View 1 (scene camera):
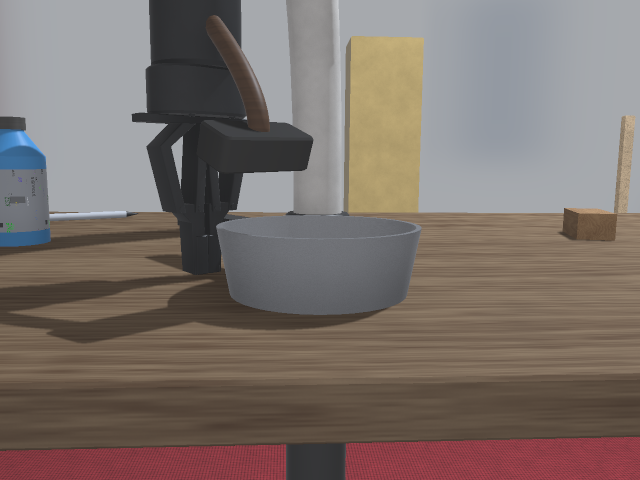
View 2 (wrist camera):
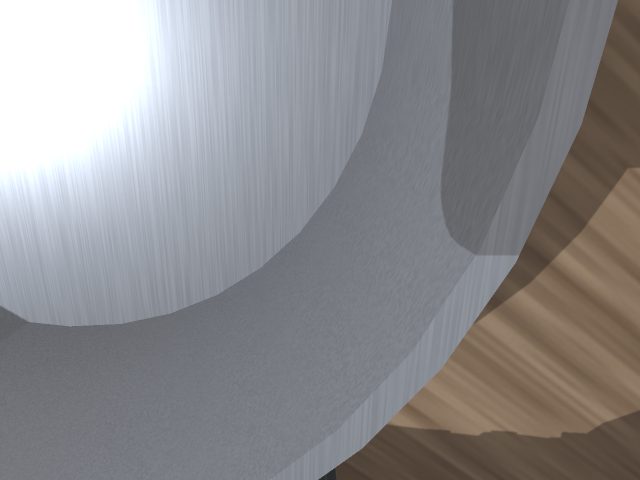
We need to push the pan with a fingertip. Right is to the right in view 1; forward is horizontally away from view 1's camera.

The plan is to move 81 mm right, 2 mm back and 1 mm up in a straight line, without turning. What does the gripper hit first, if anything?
The pan
